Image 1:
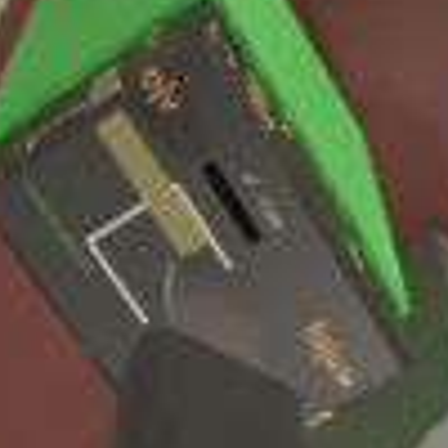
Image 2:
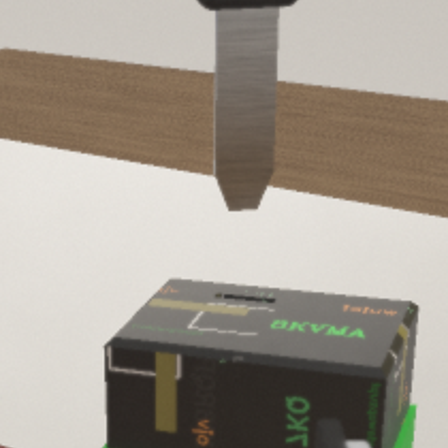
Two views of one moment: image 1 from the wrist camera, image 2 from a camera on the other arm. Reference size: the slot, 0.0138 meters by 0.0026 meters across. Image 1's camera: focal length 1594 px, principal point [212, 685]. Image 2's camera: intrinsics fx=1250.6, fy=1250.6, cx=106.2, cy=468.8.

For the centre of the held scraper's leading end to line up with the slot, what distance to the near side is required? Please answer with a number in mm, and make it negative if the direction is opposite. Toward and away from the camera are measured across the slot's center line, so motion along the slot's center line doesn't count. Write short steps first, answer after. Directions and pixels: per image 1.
Image 1: tip at [212, 265], slot at [232, 203]
Image 2: tip at [242, 210], slot at [244, 298]
Let g be the gap along the axis, d the offset away from image 1's camera, and s the offset to the right in image 1
s ≈ -2.8 mm
In image 1 it looks 7.8 mm out along the axis: 0.3 g + 0.95 d + 0.02 s = 7.8
In image 2 it looks 18.6 mm out along the axis: 0.94 g - 0.25 d + 0.24 s = 18.6
Solving: g = 20.9 mm, d = 1.7 mm
=> 1.7
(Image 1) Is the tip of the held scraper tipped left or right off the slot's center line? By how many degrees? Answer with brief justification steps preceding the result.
Tip at [212, 265]
50 mm back along its center line: [212, 424]
If it were straight, that would be at [212, 424]
The difference has a component of 0.0 px left
At about 9.24 px/mm, that's 0.0 / 9.24 = 0.0 mm
Its back end leans asin(0.0 / 50) = 0° that way
=> 0°
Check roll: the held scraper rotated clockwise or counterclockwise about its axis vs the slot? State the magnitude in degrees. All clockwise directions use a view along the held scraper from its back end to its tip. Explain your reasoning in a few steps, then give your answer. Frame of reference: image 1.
Across its tip, its midline runs from [192, 254] to [233, 276]
Matched to the slot, that would run from [200, 246] to [225, 284]
So it's rolled about 28° counterclockwise
=> 28° counterclockwise
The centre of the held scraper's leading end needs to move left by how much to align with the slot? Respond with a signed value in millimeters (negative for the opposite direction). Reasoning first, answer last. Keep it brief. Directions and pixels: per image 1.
Tip at [212, 265], slot at [232, 203]
Gap along the axis ≈ 21.0 mm
Pushed straight in, it lands at [212, 215]
Its miss has a component of 19.4 px left
Scale that way ≈ 6.91 px/mm
Offset = 19.4 / 6.91 = 2.8 mm
=> -2.8
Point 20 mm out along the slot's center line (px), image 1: [233, 249]
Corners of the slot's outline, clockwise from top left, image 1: [198, 167], [213, 157], [264, 237], [249, 247]
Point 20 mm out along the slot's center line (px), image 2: [247, 210]
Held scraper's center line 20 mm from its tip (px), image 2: [245, 115]
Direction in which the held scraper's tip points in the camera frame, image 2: [0.03, 0.88, 0.47]
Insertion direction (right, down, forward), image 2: [0.03, 0.88, 0.47]
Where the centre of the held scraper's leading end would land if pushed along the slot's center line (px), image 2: [240, 303]
